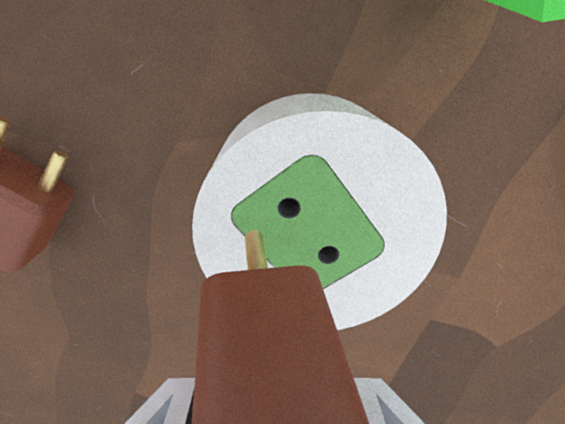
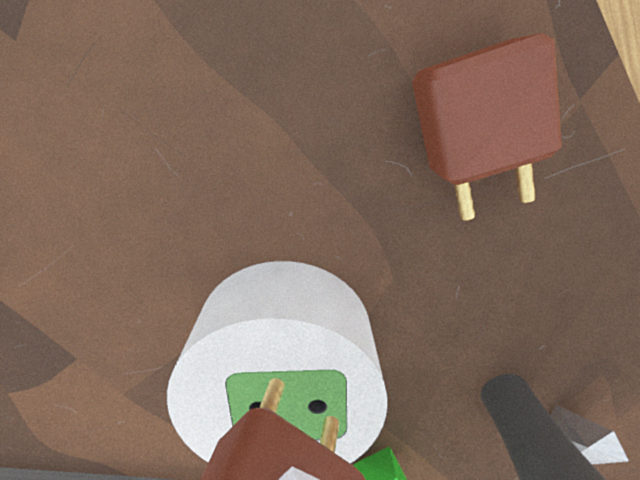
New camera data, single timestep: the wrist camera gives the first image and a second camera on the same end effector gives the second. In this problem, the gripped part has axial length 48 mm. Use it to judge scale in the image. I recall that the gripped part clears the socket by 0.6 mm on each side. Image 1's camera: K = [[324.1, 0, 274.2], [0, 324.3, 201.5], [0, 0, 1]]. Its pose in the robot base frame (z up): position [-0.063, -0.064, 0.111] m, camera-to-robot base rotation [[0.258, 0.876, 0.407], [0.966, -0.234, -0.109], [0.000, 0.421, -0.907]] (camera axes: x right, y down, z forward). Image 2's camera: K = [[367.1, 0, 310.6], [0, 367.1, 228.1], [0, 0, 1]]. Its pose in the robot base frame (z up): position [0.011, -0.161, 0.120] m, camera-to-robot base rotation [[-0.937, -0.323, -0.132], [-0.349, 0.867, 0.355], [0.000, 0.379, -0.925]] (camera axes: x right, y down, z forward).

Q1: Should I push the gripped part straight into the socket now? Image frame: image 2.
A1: No. Tilt the gripped part's tail end 11° right and 2° to the near side, pivoting on its leading end. Turn it 38° counterclockwise, as seen from its tail end. Move the gripped part 5.0 mm left and 14.4 mm to the far side. Then guide it straight in.
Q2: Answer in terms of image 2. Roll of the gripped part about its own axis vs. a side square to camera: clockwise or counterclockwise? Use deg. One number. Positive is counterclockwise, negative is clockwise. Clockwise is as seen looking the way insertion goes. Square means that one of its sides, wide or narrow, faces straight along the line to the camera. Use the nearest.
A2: -25
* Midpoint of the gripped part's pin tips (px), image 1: [254, 265]
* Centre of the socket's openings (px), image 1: [309, 232]
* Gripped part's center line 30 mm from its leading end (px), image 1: [269, 385]
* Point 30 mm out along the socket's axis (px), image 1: [324, 310]
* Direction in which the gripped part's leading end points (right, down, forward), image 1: [-0.14, -0.54, 0.83]
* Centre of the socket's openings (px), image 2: [288, 407]
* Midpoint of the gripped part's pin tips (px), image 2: [304, 401]
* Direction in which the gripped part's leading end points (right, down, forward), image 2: [0.19, -0.40, 0.90]
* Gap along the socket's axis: 10.6 mm
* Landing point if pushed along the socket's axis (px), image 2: [305, 373]
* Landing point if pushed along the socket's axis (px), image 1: [256, 243]
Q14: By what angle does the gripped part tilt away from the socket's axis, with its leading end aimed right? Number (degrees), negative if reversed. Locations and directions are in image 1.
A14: -8
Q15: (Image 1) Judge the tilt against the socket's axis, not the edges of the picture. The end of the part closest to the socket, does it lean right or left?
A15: It leans left.
